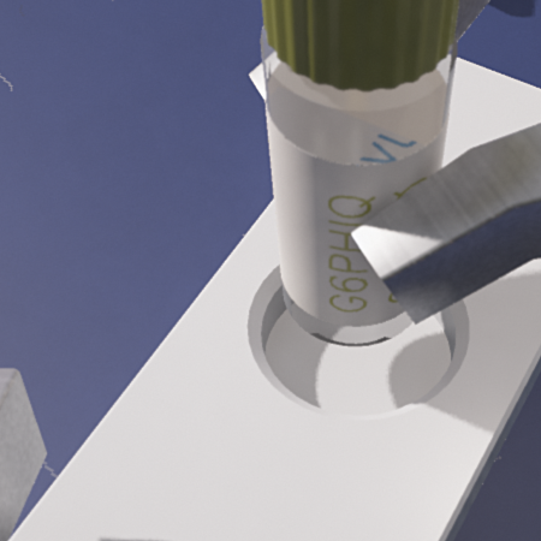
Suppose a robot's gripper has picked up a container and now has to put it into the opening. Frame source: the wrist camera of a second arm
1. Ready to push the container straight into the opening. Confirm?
Yes. It's lined up and straight, so slide it straight in.

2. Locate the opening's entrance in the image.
(359, 323)

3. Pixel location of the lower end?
(353, 296)

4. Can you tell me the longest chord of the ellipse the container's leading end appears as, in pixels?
114 px

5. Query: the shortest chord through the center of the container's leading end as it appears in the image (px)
91 px

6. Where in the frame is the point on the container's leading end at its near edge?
(352, 343)

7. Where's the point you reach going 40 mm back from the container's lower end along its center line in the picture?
(358, 84)

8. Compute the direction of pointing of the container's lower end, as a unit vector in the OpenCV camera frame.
[-0.05, 0.46, 0.89]

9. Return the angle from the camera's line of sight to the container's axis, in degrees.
37.7°

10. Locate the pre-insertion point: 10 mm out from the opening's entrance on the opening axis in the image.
(360, 284)

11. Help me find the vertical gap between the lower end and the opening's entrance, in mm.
3.2 mm

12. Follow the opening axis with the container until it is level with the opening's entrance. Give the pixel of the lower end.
(353, 308)

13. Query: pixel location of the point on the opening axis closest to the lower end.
(359, 311)
